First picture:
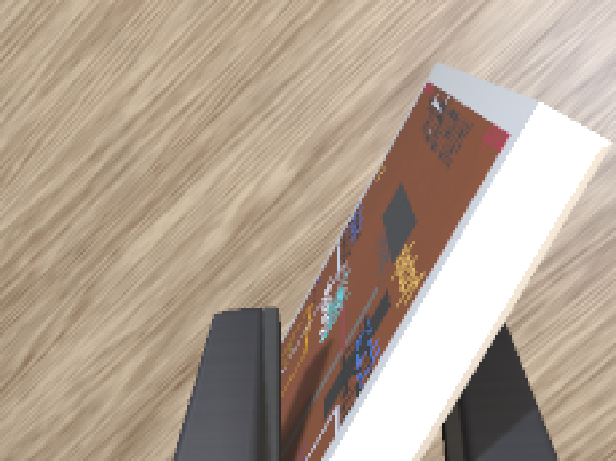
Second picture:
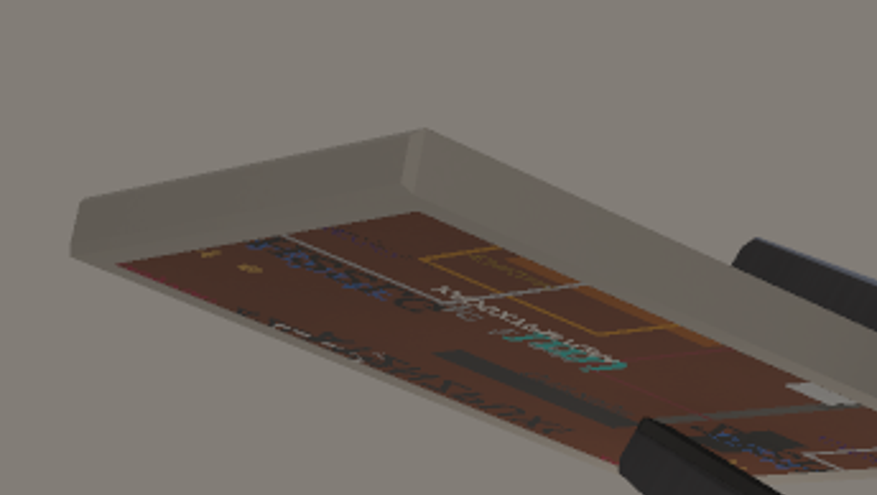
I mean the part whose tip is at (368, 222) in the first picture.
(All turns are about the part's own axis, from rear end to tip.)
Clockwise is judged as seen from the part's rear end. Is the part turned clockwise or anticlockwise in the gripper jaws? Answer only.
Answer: Clockwise
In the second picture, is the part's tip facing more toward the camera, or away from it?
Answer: Toward
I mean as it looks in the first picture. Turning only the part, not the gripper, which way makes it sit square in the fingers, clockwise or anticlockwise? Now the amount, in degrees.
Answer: Anticlockwise, 31°
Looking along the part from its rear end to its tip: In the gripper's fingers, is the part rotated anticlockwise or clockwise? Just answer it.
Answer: Clockwise
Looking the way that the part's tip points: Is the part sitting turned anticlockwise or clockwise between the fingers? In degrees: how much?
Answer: Clockwise, 31°
